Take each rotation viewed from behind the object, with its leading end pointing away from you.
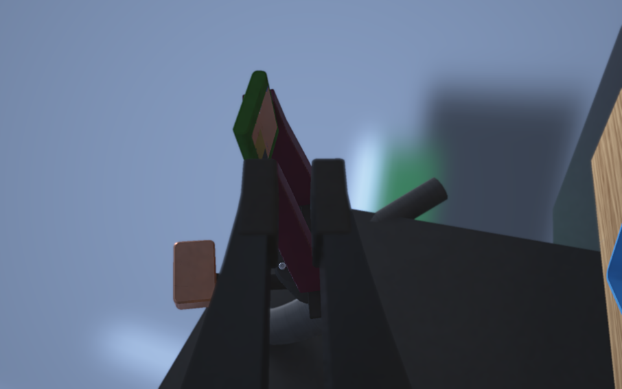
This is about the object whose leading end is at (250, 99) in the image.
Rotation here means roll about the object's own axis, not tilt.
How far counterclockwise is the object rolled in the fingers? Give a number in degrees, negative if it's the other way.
16
